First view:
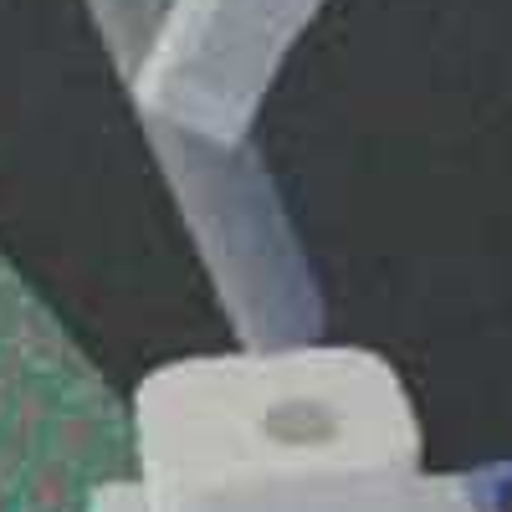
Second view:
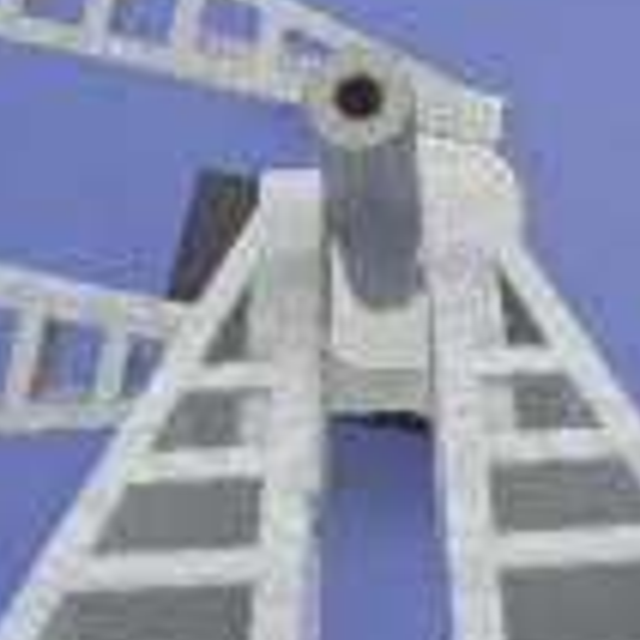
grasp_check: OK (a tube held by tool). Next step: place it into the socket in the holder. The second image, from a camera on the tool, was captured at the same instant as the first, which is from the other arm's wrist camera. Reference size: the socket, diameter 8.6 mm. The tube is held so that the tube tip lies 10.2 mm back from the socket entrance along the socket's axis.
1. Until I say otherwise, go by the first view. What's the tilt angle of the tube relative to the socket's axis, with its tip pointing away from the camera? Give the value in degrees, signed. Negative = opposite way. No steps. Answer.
5
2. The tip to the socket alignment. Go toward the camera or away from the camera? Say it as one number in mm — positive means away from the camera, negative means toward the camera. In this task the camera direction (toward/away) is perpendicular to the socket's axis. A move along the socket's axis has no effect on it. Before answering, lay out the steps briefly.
Tip at [284, 329], socket at [304, 422]
Gap along the axis ≈ 10.2 mm
Pushed straight in, it lands at [288, 425]
Its miss has a component of 2.2 px toward the camera
Scale that way ≈ 5.47 px/mm
Offset = 2.2 / 5.47 = 0.4 mm
=> 0.4
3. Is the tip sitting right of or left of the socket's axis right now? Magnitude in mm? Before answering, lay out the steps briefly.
Tip at [284, 329], socket at [304, 422]
Gap along the axis ≈ 10.2 mm
Pushed straight in, it lands at [288, 425]
Its miss has a component of 16.2 px left
Scale that way ≈ 10.51 px/mm
Offset = 16.2 / 10.51 = 1.5 mm
=> left, 1.5 mm
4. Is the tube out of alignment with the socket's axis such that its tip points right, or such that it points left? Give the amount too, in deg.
right, 18 degrees
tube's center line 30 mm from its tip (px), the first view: [154, 22]
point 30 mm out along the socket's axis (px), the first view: [294, 114]
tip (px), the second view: [382, 272]
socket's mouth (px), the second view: [385, 277]
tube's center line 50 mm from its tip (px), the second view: [363, 130]
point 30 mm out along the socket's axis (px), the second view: [380, 311]
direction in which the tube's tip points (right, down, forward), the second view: [0.01, 0.29, 0.96]
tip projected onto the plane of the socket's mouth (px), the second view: [384, 263]
